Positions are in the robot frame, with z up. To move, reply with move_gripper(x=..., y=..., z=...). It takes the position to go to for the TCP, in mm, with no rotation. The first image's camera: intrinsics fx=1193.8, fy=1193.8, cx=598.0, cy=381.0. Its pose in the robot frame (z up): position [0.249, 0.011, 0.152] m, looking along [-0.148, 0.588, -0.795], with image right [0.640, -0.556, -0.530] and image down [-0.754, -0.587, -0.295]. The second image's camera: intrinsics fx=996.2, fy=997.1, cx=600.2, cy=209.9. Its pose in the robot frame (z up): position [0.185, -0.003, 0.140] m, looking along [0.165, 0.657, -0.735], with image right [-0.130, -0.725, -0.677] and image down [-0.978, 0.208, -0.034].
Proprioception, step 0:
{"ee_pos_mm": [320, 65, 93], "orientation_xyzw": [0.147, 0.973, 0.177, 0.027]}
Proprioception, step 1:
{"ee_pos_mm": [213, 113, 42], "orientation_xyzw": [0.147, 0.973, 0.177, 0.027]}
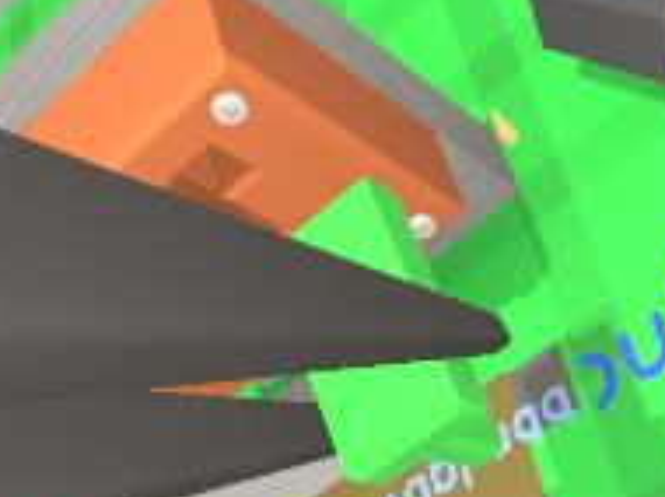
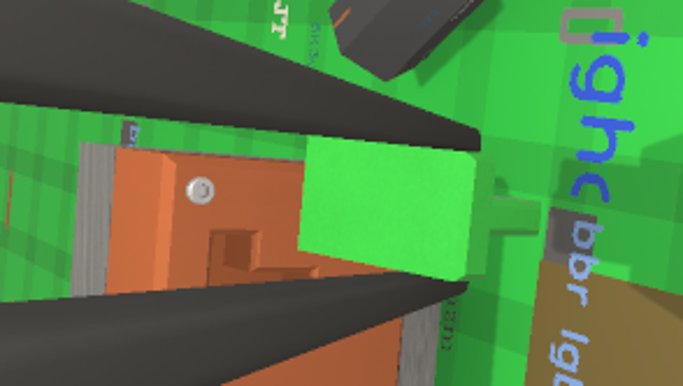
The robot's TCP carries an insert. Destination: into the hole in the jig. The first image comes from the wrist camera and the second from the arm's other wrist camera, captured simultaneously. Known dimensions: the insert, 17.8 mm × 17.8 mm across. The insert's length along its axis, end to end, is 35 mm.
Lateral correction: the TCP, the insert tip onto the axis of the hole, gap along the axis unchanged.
move_gripper(x=196, y=118, z=47)
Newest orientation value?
[0.147, 0.973, 0.177, 0.027]
